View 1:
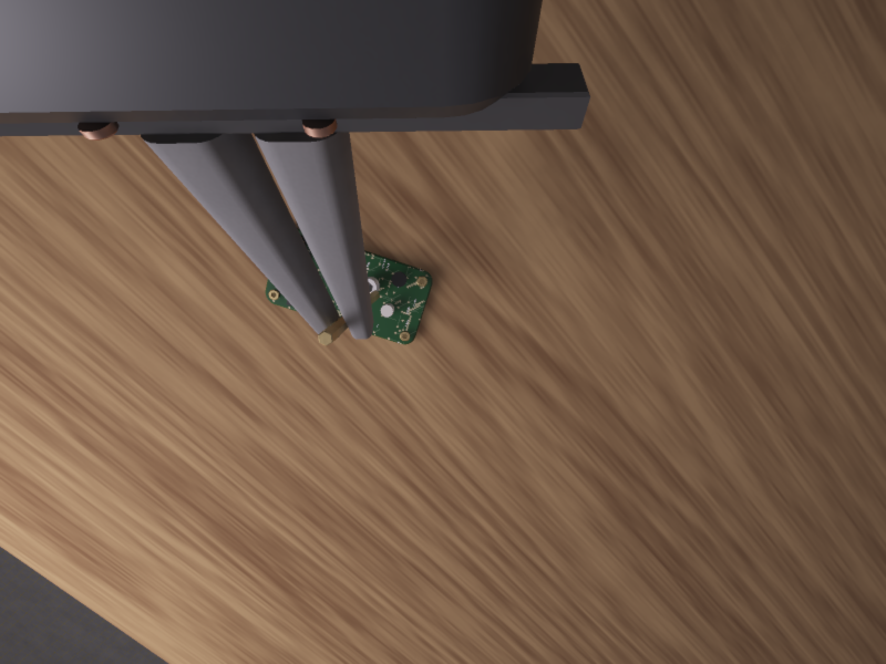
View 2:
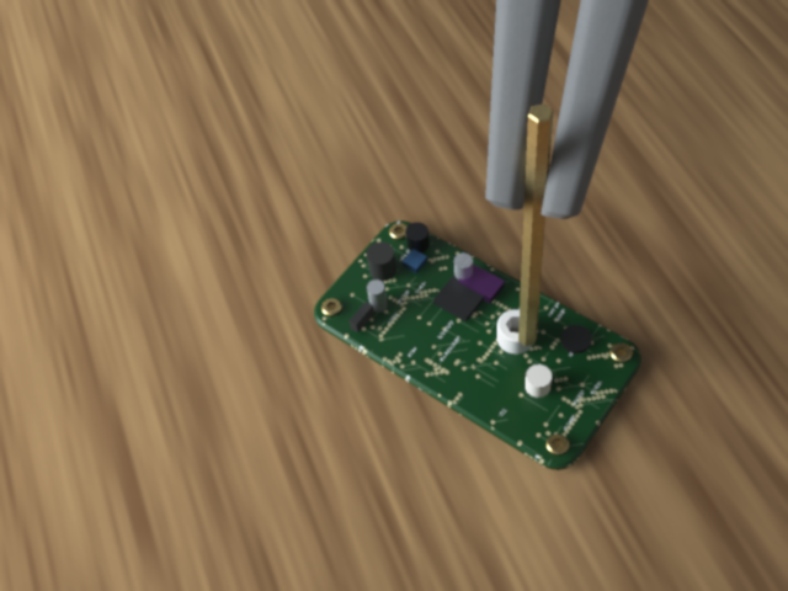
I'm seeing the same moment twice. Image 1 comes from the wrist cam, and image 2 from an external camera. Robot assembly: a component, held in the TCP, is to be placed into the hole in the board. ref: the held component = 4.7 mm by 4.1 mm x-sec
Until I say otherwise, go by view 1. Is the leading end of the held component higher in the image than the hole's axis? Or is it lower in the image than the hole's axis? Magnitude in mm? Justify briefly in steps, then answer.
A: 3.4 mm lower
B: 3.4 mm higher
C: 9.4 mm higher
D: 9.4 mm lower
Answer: Tip at (375, 294), hole at (367, 287)
Gap along the axis ≈ 0.2 mm
Pushed straight in, it lands at (375, 294)
Its miss has a component of 6.9 px down in the image
Scale that way ≈ 2.0 px/mm
Offset = 6.9 / 2.0 = 3.4 mm
Answer: A
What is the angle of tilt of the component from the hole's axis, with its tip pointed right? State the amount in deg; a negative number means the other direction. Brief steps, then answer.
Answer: Tip at (375, 294)
50 mm back along its center line: (350, 316)
If it were straight, that would be at (350, 316)
The difference has a component of 0.0 px right
At about 2.72 px/mm, that's 0.0 / 2.72 = 0.0 mm
Its rear end leans asin(0.0 / 50) = 0° that way
Answer: 0
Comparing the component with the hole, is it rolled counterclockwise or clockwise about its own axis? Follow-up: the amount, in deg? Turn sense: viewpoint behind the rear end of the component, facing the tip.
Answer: 19° counterclockwise
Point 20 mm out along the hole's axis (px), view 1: (358, 293)
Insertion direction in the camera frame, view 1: [0.00, -0.26, 0.97]
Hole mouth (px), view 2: (516, 324)
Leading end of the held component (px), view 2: (527, 339)
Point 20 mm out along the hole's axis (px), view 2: (518, 280)
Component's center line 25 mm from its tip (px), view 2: (530, 283)
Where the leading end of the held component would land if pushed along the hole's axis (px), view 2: (527, 339)
